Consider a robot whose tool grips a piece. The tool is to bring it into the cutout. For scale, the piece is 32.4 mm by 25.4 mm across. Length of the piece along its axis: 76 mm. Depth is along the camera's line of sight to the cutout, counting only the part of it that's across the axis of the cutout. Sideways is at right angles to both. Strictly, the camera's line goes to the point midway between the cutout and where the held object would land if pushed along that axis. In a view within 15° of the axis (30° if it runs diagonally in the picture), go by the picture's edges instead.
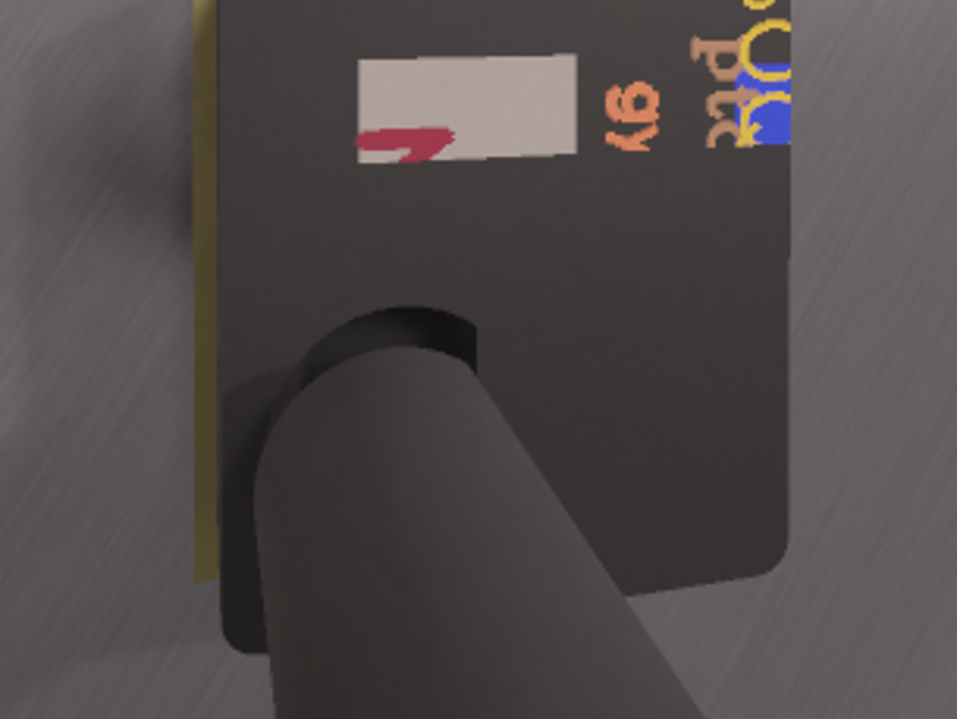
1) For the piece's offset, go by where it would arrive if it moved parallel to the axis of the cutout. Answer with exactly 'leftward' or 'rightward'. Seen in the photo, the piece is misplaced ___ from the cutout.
leftward
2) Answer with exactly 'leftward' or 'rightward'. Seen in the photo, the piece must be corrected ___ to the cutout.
rightward
